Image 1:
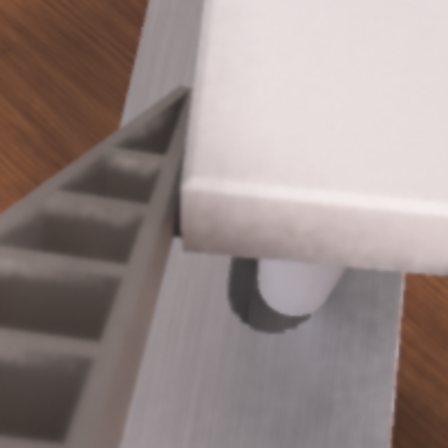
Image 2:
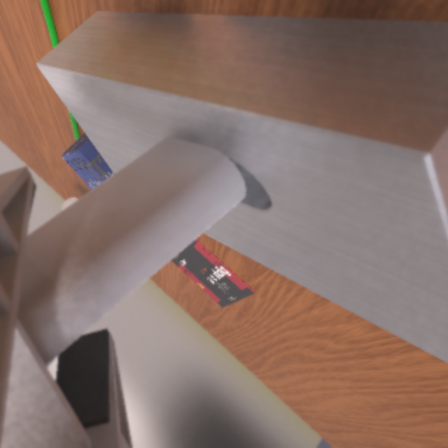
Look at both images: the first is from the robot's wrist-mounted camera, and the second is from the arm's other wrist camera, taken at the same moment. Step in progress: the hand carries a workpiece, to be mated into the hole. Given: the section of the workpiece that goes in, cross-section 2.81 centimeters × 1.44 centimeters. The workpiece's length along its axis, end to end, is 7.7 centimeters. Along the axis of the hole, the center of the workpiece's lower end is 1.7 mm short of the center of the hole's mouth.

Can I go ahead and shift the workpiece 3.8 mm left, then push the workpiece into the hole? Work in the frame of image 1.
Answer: No. Tilt the workpiece's back end 11 degrees left and 5 degrees away from the camera, pivoting on its tip. Roll it 4 degrees clockwise, as seen from its back end. Then make that move, and push it straight in.
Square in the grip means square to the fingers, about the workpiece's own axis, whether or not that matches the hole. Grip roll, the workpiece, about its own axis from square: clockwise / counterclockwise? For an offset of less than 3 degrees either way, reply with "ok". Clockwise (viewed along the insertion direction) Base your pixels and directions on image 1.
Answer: counterclockwise
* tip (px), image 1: [297, 245]
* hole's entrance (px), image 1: [279, 253]
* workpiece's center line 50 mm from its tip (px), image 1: [338, 141]
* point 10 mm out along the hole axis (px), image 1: [273, 236]
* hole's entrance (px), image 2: [215, 174]
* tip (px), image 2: [200, 167]
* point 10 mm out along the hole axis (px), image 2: [188, 204]
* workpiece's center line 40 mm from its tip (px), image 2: [63, 273]
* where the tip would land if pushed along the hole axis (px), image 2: [204, 162]
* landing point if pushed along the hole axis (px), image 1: [297, 248]
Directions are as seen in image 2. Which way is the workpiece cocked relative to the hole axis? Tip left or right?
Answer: right
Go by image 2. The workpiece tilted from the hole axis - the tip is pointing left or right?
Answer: right
